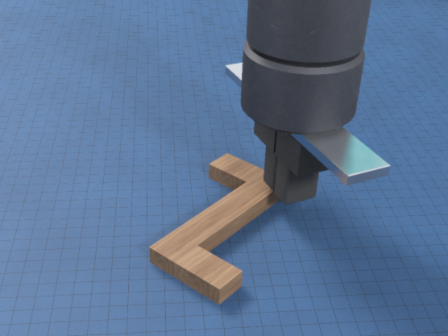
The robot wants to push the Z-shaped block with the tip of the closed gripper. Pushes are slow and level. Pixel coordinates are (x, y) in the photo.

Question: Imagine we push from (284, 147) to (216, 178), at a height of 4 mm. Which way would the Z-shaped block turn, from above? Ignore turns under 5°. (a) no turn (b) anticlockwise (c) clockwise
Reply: b
